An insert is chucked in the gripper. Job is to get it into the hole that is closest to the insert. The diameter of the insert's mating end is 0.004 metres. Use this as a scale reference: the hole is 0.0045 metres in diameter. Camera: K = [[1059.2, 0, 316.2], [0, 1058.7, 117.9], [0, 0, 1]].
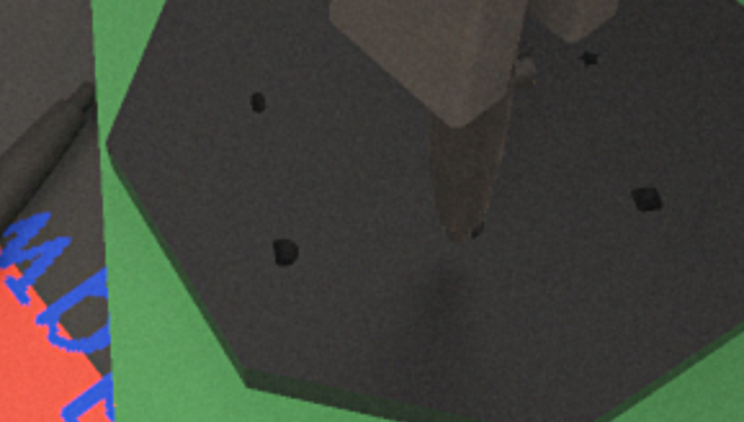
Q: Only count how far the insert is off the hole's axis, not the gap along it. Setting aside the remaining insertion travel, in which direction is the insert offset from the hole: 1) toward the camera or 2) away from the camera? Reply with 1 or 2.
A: 1

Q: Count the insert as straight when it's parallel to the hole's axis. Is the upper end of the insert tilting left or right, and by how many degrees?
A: Left, 3 degrees

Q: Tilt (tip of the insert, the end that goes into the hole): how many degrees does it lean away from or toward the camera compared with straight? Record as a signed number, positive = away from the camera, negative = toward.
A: 5°

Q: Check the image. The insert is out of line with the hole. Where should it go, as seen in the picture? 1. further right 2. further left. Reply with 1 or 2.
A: 1
